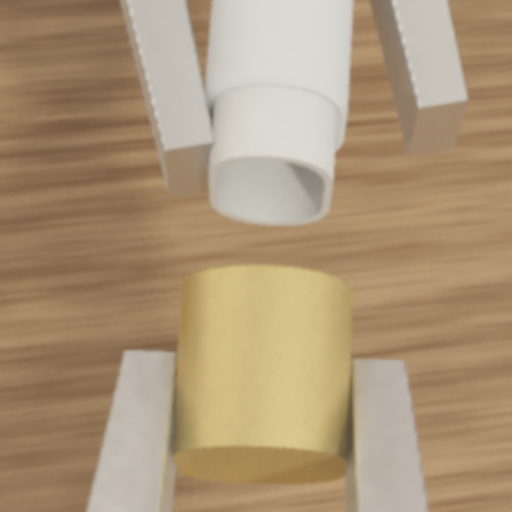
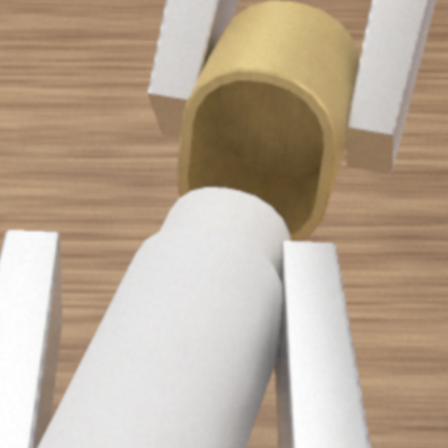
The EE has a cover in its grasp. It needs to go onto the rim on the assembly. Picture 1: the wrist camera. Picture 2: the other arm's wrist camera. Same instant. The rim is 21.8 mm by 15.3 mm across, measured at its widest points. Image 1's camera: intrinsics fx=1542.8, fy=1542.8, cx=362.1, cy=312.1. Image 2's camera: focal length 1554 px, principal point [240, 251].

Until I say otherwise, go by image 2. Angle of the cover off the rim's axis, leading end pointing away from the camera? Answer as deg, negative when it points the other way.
-3.9
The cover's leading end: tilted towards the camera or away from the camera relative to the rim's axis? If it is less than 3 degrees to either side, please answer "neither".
Towards
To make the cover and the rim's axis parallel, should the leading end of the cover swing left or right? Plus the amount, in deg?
Left, 0.5 degrees
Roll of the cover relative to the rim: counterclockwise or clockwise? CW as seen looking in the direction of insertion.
Counterclockwise
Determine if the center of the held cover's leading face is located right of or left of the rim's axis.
Left
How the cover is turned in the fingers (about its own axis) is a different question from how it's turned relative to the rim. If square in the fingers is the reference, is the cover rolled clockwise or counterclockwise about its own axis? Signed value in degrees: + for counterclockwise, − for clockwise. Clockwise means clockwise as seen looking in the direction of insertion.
1.7
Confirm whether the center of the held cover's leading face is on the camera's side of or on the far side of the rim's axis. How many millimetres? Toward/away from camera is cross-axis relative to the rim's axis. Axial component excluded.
Camera's side, 4 mm
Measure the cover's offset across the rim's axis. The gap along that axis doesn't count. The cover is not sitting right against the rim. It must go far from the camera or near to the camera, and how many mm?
Far from the camera, by 4 mm.
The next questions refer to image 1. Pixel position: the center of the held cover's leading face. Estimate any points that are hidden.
[267, 296]
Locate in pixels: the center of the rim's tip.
[270, 192]
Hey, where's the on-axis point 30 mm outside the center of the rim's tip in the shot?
[254, 424]
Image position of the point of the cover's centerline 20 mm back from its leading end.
[261, 462]
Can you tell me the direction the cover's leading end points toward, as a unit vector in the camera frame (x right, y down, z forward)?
[0.02, -0.96, 0.27]
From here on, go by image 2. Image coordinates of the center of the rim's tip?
[226, 262]
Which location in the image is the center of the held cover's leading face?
[254, 163]
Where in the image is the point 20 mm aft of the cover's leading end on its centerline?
[284, 91]
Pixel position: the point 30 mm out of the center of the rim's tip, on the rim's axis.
[282, 132]
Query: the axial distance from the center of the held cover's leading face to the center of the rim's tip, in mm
15 mm
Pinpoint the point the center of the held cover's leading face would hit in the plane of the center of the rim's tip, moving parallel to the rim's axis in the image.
[224, 233]
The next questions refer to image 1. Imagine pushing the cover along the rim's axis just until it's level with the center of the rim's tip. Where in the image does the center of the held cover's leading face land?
[275, 178]
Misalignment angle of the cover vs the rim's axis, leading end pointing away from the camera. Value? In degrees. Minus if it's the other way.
-3.6
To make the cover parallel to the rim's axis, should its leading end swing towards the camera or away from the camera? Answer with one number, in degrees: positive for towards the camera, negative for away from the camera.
-3.6
